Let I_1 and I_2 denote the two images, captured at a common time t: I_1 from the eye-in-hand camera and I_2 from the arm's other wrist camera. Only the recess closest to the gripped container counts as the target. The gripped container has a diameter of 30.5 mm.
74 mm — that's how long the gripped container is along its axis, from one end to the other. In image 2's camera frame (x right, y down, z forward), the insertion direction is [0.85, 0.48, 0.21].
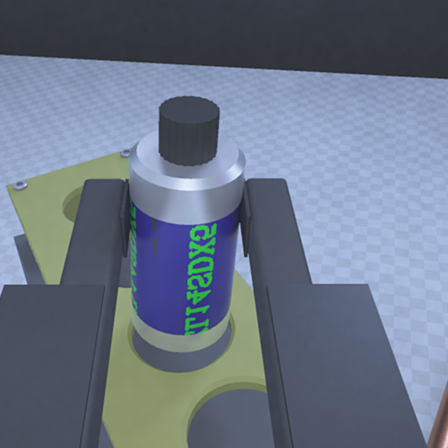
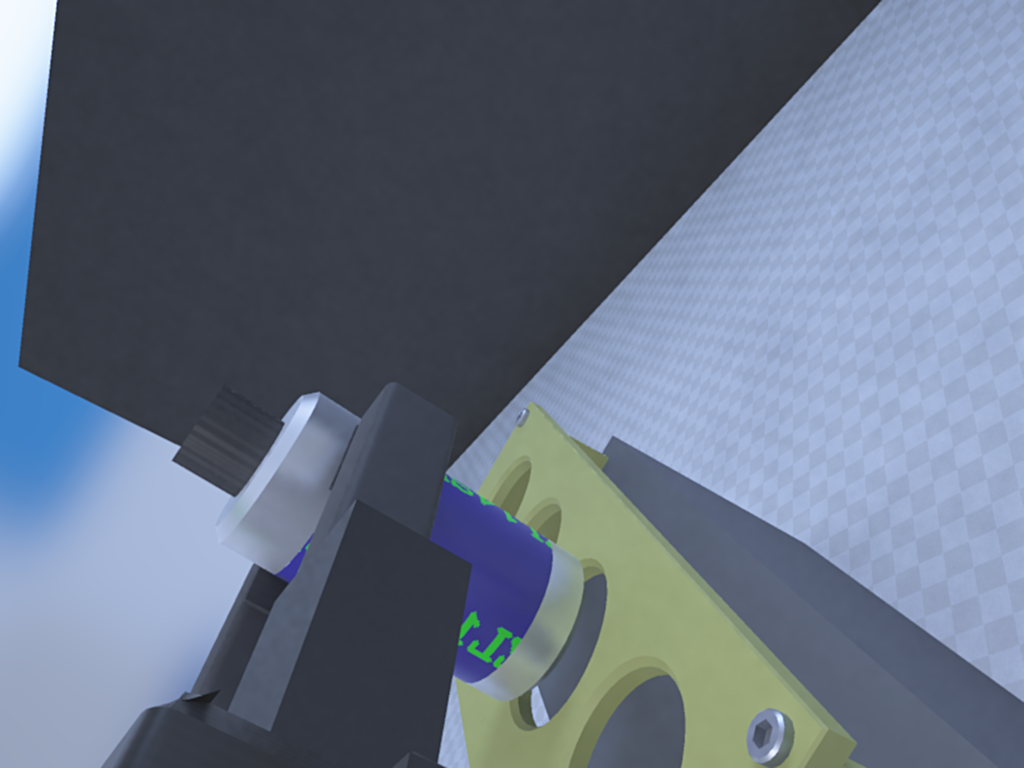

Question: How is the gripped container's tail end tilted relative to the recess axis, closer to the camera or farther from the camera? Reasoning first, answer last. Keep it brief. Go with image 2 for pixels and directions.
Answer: If it were straight, the gripped container would be seen about 68° from end-on
It's seen about 65° from end-on
Its tail end leans 68 - 65 = 3° closer to the camera, so its leading end points farther from the camera
Answer: closer
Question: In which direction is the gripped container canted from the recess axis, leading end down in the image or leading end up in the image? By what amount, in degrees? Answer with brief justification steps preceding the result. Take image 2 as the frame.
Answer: Leading end at [541, 629]
50 mm back along its center line: [318, 495]
If it were straight, that would be at [305, 513]
The difference has a component of 22.3 px up in the image
At about 5.77 px/mm, that's 22.3 / 5.77 = 3.9 mm
Its tail end leans asin(3.9 / 50) = 4° that way, so its leading end points down in the image
Answer: down, 4°
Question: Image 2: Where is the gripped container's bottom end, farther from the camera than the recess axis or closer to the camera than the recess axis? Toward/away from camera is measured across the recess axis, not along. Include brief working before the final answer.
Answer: Image 2: leading end at [541, 629], recess at [556, 640]
Image 1: leading end at [180, 318], recess at [181, 328]
Let g be the gap along the axis, d the offset away from image 2's camera, and s the offset downward in image 2
s ≈ -0.7 mm
In image 2 it looks 3.5 mm out along the axis: 0.92 g + 0.39 d = 3.5
In image 1 it looks 0.0 mm across the axis (right is positive): -0.64 d - 0.77 s = 0.0
Solving: g = 3.4 mm, d = 0.8 mm
Answer: farther
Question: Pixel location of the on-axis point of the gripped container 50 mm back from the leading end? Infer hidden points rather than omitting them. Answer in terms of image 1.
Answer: [185, 188]
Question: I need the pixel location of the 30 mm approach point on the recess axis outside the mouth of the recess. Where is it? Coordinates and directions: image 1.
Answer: [173, 257]
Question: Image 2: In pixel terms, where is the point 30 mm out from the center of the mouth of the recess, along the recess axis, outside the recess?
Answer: [419, 573]
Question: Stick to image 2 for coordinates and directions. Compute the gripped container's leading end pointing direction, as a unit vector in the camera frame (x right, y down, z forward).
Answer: [0.79, 0.55, 0.26]
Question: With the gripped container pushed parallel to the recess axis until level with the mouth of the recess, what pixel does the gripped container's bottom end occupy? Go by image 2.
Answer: [556, 636]
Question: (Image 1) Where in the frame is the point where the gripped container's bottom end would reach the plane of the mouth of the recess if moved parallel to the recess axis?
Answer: [180, 325]
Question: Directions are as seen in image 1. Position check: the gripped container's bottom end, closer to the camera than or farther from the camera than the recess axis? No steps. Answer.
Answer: farther
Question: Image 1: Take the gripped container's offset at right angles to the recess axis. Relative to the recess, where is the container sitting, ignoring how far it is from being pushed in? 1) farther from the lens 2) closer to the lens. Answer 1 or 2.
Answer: 1
